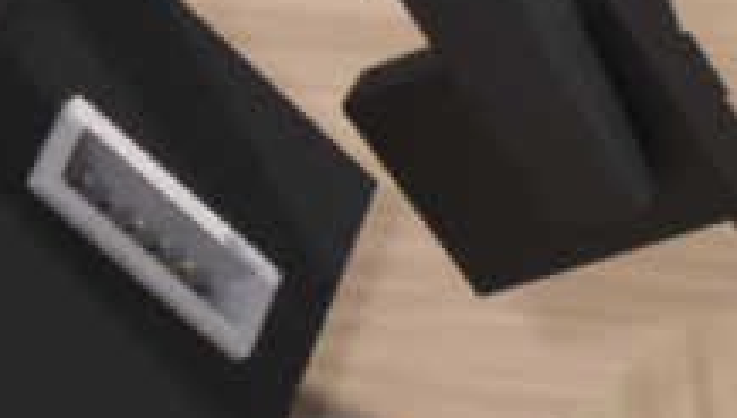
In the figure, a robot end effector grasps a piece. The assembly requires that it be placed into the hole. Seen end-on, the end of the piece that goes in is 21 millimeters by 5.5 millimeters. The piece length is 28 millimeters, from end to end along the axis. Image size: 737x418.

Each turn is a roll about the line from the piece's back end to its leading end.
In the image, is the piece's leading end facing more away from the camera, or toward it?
away

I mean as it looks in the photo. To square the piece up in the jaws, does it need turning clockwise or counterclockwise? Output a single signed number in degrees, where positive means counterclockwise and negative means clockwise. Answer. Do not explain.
-5

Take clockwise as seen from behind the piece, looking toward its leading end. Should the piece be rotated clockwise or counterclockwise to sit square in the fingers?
clockwise
